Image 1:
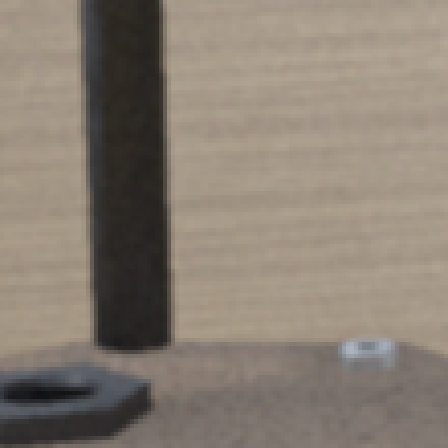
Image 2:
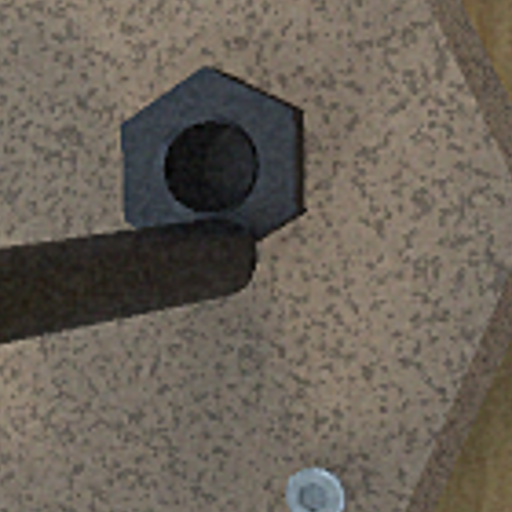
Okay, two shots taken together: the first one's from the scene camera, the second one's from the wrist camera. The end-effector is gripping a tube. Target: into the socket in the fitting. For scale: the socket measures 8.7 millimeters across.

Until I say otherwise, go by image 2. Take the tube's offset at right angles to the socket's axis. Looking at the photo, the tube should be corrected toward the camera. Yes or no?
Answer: No

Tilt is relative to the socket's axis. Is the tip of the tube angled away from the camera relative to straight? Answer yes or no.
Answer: no

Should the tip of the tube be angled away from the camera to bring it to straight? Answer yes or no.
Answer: yes

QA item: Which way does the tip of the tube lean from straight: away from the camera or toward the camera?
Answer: The tip leans 6° toward the camera.

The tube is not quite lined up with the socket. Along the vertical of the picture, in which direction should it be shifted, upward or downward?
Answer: Upward
